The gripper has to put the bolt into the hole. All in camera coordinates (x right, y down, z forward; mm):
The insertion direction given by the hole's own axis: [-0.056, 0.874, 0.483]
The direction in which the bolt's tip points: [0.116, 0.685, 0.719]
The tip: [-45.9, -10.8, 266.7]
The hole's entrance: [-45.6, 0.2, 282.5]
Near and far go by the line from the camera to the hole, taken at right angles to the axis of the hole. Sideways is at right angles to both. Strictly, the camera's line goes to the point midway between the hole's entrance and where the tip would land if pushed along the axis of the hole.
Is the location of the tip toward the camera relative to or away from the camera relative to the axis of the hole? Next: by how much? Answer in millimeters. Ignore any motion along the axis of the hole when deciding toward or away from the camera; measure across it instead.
8 mm toward
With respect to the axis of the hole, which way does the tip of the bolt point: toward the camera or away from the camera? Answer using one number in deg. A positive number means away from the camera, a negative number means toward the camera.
+16
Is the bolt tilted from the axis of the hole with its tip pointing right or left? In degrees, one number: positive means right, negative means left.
+12
